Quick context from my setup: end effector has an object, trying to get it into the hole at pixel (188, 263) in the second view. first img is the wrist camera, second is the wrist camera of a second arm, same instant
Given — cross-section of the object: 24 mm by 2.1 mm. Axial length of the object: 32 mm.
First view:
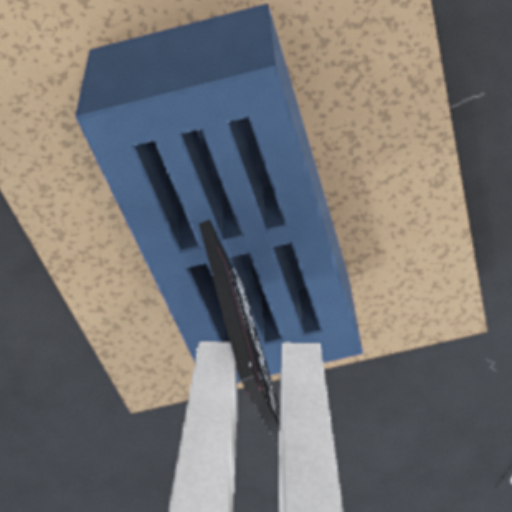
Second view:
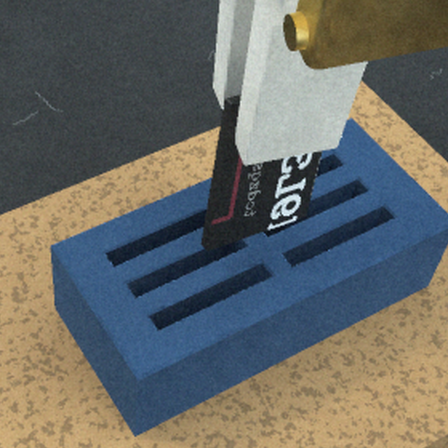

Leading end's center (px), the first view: [223, 260]
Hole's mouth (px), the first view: [212, 188]
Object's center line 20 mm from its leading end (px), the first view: [249, 351]
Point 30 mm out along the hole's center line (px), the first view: [214, 316]
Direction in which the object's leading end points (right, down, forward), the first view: [-0.28, -0.64, 0.72]
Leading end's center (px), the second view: [254, 231]
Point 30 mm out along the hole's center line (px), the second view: [201, 156]
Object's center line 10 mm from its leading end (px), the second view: [263, 189]
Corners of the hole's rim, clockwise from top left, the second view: [126, 282], [238, 232], [248, 244], [135, 296]
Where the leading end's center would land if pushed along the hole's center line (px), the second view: [251, 244]
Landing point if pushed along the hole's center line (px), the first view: [223, 244]

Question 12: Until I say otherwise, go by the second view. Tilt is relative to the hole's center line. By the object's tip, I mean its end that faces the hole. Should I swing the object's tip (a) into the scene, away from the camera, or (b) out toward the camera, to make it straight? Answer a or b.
a

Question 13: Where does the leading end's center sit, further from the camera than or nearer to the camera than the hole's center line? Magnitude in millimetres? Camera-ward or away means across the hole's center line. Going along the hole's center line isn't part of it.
7.1 mm further

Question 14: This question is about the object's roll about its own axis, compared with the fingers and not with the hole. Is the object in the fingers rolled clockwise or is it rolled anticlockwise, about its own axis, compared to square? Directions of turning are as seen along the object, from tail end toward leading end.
Anticlockwise
